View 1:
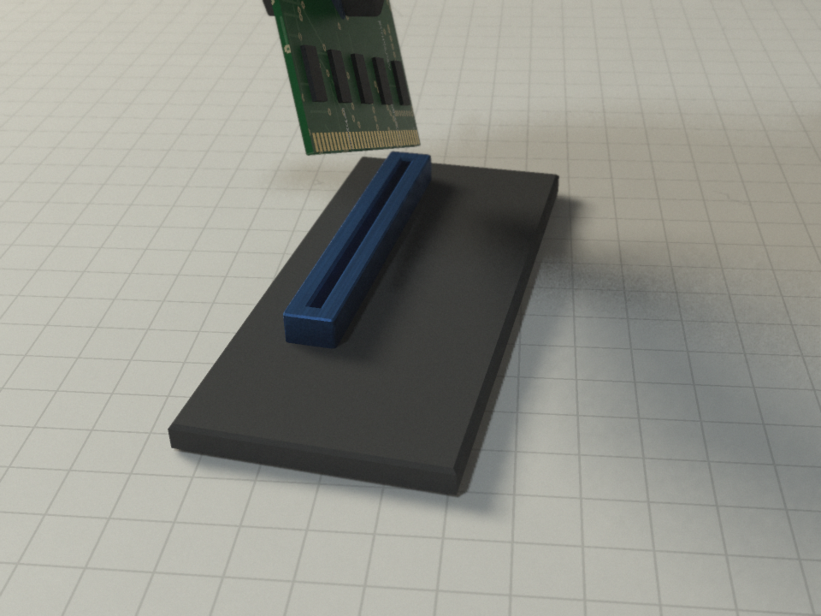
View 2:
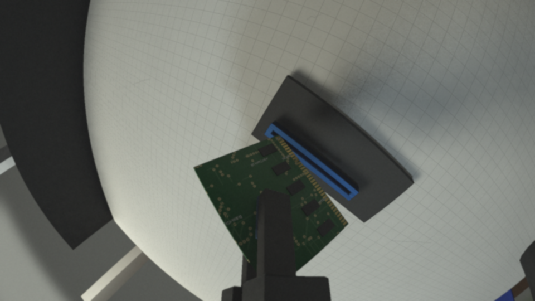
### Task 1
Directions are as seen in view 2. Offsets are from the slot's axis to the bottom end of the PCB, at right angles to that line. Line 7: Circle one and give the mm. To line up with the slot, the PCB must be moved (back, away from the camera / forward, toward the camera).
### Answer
Back, away from the camera, 2.1 mm
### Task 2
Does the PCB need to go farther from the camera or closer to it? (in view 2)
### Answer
Farther from the camera, by 2.1 mm.
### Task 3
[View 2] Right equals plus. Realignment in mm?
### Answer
-3.4 mm
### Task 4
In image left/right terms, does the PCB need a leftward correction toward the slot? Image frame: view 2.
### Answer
Yes
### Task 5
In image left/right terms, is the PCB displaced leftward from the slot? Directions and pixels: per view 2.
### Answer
No
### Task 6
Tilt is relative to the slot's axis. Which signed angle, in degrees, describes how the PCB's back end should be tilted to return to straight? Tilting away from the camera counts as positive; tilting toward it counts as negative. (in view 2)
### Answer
-11°
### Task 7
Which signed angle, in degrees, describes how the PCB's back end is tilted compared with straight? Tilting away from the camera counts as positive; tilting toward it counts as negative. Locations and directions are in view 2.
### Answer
+11°
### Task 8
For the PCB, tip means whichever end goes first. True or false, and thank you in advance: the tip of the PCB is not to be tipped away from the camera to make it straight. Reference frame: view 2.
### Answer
False
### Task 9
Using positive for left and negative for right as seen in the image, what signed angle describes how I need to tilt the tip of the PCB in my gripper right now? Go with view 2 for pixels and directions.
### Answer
27°
